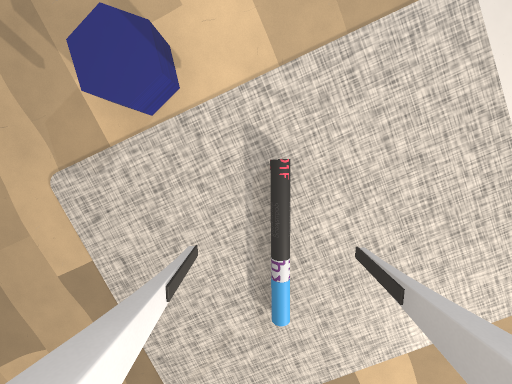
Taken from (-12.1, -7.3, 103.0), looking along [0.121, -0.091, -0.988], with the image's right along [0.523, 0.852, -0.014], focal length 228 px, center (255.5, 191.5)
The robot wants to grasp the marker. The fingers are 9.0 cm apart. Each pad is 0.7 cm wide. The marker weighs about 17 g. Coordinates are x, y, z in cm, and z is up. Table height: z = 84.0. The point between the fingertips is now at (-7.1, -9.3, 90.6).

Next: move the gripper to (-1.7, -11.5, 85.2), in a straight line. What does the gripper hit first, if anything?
Nothing

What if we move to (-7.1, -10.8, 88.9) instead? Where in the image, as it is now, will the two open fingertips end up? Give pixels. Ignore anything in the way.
(185, 251) and (323, 252)

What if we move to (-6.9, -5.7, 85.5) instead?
(254, 203) and (370, 204)

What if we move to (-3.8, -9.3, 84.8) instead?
(238, 254) and (345, 255)
